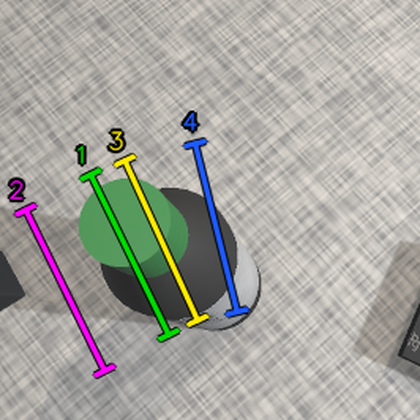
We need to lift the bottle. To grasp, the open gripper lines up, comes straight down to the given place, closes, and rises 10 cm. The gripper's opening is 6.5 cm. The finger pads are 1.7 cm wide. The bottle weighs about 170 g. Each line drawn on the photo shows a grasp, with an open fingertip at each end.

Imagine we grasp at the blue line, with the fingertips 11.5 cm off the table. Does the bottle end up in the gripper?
No.
